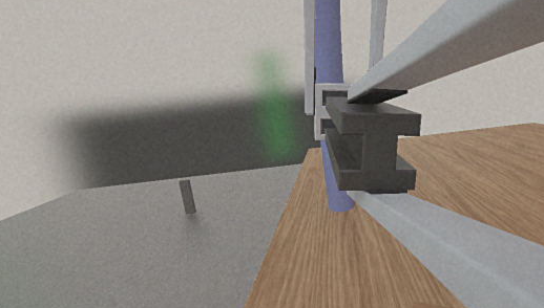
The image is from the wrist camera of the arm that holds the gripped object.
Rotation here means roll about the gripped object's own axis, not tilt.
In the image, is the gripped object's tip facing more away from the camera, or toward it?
Away
